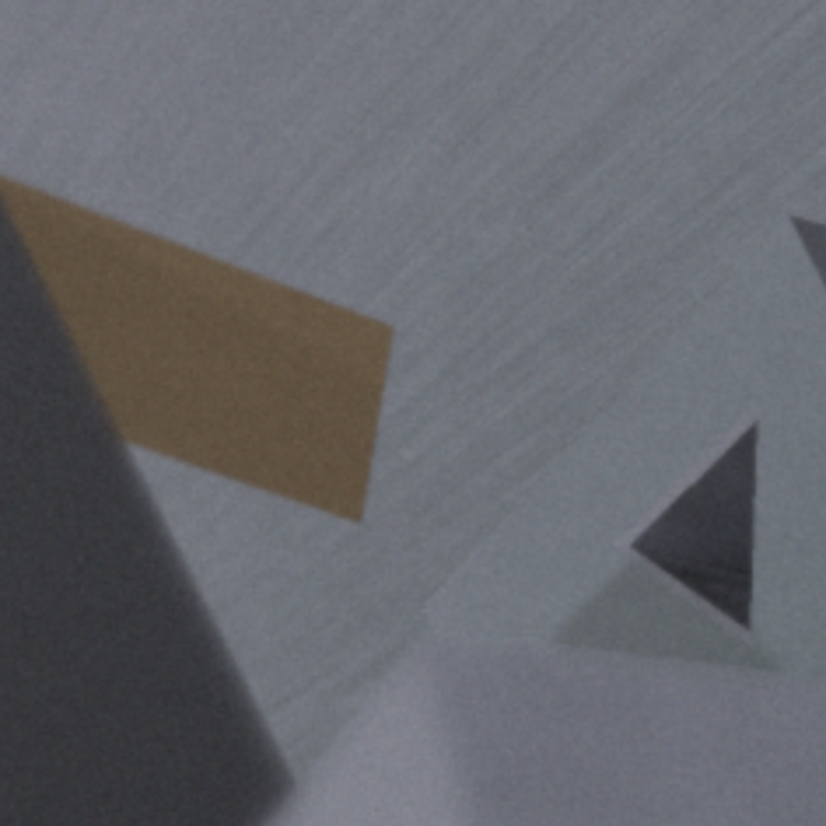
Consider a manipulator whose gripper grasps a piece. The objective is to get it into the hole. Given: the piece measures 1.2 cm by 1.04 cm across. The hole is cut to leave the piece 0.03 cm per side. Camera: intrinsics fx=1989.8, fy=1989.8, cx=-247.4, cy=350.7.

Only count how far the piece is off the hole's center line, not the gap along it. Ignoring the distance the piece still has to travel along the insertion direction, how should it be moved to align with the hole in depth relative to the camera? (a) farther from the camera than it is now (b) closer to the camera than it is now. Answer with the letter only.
b

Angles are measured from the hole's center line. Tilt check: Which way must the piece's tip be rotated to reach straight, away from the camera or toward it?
The tip must be rotated 6° toward the camera.

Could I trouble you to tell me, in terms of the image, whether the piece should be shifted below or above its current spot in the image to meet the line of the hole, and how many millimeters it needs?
Below, 1.0 mm

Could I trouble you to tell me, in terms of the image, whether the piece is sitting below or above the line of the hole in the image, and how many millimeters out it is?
Above, 1.0 mm

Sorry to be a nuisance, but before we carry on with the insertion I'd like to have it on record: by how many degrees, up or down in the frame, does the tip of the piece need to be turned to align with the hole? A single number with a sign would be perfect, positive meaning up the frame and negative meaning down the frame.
+6°
